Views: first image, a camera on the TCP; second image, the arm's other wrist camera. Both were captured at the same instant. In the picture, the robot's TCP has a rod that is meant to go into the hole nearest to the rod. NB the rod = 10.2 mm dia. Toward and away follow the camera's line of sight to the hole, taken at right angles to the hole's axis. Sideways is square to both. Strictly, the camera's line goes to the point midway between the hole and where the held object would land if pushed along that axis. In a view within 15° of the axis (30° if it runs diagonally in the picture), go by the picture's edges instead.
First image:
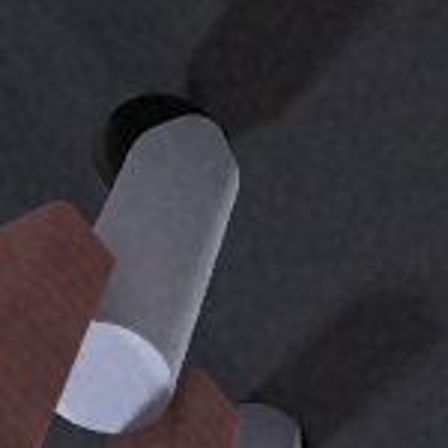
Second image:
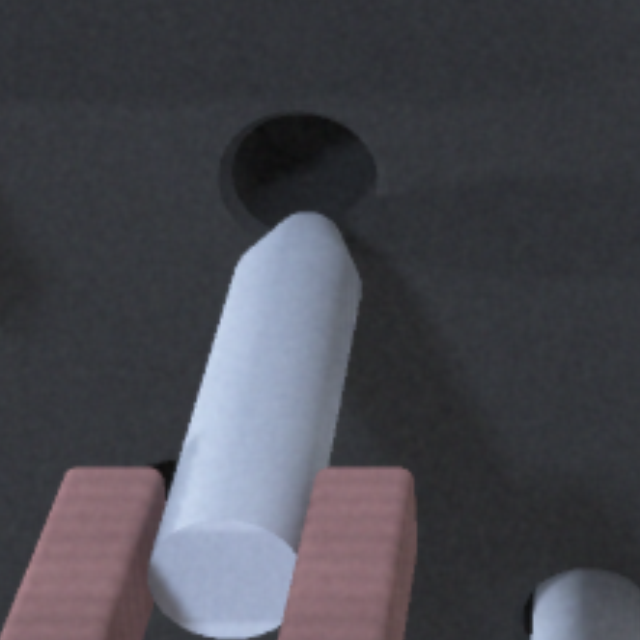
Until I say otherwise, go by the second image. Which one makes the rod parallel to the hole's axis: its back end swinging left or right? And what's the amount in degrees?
1 degree left
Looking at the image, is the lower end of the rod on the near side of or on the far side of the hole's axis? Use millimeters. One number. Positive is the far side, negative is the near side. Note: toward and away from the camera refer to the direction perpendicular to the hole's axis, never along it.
+4.1
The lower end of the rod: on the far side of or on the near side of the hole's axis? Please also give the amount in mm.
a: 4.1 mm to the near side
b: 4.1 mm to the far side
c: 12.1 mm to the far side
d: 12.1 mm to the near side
b
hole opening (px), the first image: (162, 154)
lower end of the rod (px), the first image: (196, 140)
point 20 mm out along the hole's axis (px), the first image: (113, 276)
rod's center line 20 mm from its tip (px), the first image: (149, 259)
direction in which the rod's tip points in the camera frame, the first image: [0.09, -0.56, 0.82]
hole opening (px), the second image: (302, 183)
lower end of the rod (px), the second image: (308, 239)
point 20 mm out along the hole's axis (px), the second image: (255, 345)
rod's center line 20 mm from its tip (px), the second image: (267, 411)
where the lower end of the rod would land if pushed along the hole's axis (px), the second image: (311, 228)
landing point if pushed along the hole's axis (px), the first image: (199, 132)
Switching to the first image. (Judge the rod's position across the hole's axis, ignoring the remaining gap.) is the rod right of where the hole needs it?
yes
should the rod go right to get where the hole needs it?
no
